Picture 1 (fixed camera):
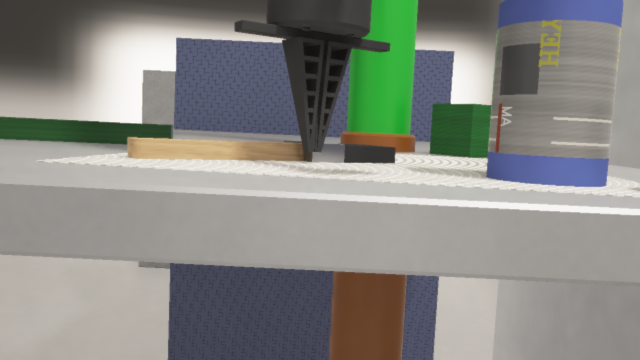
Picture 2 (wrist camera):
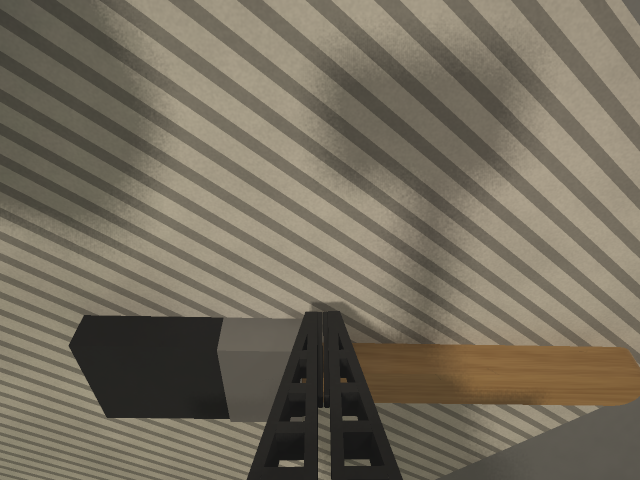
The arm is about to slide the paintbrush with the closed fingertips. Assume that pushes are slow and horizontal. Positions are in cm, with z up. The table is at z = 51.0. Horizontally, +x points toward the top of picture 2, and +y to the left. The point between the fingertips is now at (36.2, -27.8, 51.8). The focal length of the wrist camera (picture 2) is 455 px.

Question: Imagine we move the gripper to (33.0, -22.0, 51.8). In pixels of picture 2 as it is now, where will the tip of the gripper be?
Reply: (154, 379)

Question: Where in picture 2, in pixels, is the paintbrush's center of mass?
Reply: (316, 373)

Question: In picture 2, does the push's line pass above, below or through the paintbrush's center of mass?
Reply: Above it

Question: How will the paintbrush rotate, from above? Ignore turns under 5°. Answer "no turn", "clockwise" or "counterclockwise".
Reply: counterclockwise

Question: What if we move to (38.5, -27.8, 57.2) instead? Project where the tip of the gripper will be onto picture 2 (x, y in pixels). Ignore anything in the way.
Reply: (325, 473)

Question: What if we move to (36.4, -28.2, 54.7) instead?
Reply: (340, 405)
